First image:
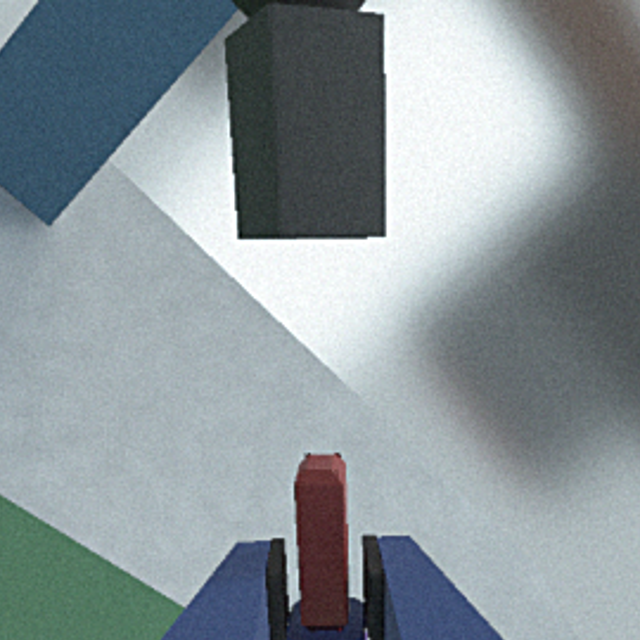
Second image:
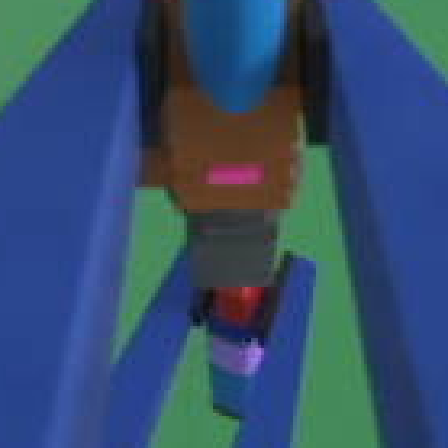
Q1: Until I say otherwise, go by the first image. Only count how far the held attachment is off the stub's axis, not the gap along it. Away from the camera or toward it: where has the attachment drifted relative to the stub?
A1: Toward it
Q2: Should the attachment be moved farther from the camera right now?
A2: Yes
